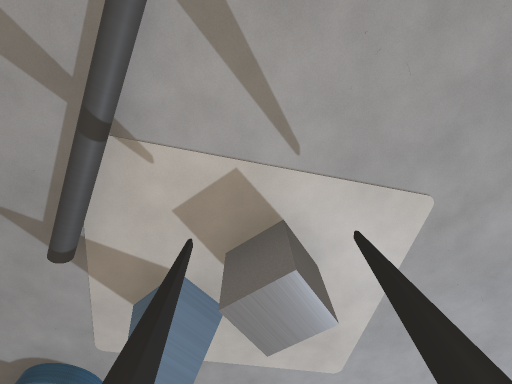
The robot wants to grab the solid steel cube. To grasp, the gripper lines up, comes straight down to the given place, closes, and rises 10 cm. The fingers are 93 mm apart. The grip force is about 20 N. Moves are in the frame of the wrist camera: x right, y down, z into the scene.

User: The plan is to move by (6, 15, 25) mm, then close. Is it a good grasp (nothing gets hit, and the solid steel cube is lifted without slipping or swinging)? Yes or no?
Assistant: No

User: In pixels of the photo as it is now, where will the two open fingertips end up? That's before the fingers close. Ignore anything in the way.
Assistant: (211, 257) and (348, 251)

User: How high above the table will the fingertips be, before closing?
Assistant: 30 mm

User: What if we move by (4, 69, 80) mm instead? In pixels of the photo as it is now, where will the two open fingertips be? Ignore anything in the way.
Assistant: (220, 300) and (323, 295)
